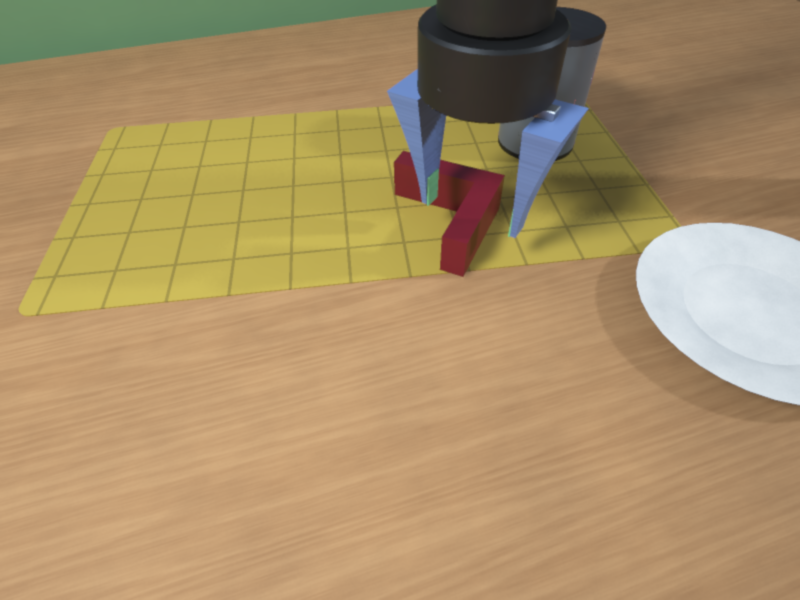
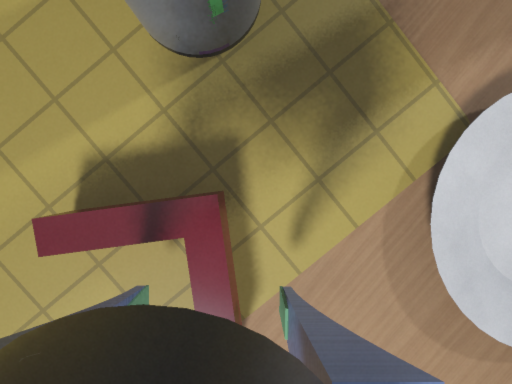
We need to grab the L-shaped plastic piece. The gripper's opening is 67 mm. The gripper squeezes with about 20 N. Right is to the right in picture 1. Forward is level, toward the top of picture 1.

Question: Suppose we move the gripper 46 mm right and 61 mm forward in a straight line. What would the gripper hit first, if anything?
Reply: The L-shaped plastic piece
